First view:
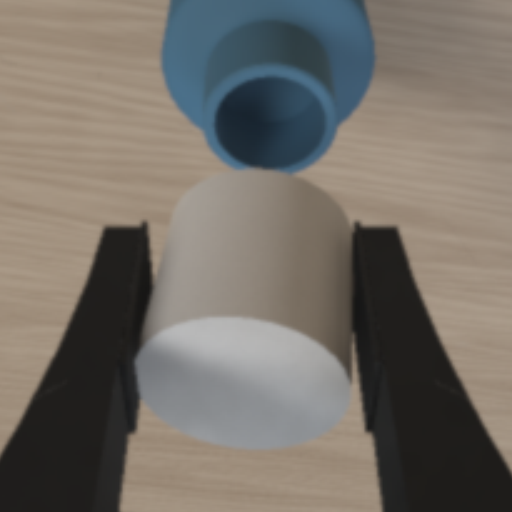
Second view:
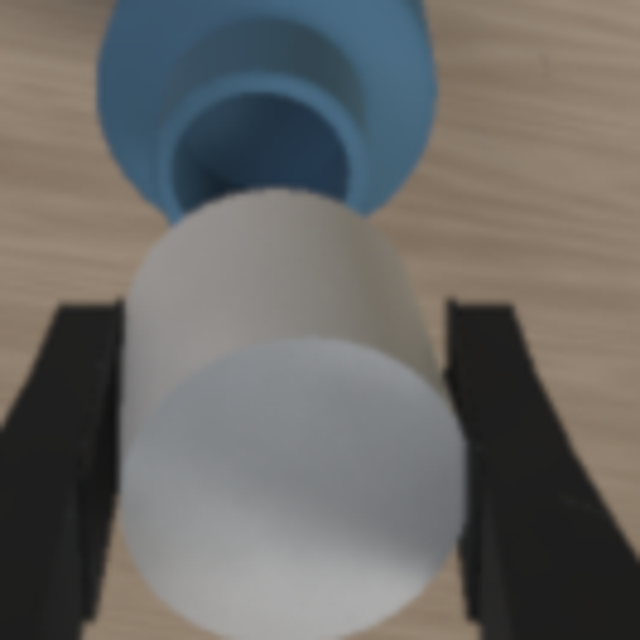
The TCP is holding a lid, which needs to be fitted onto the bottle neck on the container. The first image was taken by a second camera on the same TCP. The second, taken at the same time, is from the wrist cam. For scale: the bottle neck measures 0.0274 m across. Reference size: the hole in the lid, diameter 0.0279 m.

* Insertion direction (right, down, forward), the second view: [0.00, -0.33, 0.94]
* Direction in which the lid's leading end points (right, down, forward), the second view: [-0.10, -0.28, 0.95]
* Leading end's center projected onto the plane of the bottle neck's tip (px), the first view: (259, 124)
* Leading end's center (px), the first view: (261, 238)
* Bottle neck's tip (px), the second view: (260, 174)
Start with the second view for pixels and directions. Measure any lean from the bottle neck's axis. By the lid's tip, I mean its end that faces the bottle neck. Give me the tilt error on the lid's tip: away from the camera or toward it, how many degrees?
Away from the camera, 3°
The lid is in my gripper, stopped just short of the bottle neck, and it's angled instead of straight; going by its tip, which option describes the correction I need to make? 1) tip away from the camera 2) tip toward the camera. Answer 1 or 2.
2
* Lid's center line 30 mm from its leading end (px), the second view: (297, 495)
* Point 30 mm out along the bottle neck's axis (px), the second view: (251, 302)
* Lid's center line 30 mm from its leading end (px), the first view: (241, 387)
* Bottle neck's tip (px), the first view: (270, 124)
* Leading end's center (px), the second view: (270, 324)
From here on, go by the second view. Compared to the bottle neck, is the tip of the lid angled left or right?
Left.
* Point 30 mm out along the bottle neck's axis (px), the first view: (273, 223)
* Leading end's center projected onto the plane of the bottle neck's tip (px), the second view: (277, 175)
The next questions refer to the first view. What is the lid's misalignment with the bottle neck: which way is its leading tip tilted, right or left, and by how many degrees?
Right, 6 degrees
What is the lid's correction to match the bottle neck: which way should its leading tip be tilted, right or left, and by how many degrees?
Left, 6 degrees
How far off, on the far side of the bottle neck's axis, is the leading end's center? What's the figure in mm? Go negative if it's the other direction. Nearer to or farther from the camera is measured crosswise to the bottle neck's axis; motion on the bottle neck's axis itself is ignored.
0
